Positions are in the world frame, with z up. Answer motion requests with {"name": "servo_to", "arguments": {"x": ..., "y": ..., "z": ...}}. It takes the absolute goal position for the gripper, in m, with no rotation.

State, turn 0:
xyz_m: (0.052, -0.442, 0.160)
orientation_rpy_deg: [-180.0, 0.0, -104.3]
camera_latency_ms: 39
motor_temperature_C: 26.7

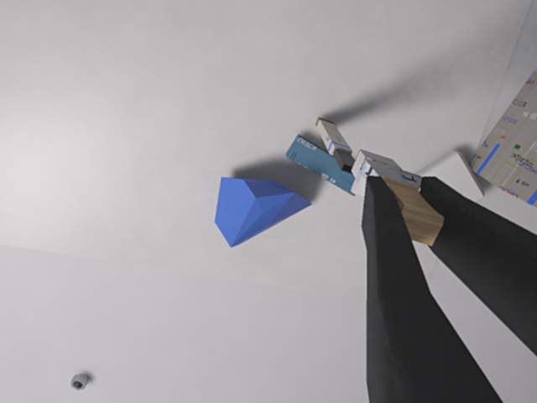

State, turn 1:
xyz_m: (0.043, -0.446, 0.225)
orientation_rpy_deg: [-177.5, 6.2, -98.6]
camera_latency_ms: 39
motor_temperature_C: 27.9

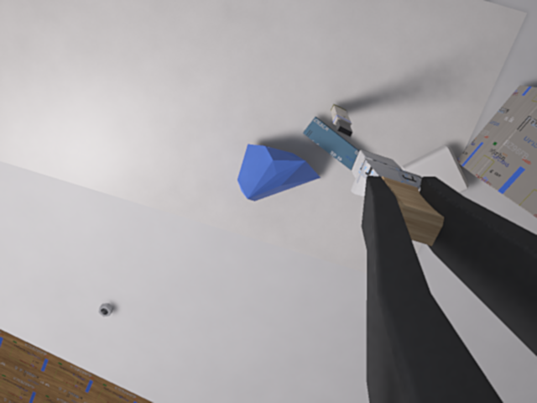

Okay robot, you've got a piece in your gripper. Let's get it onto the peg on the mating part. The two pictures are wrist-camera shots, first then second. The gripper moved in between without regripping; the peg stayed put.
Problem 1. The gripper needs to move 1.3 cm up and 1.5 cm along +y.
{"name": "servo_to", "arguments": {"x": 0.043, "y": -0.431, "z": 0.238}}
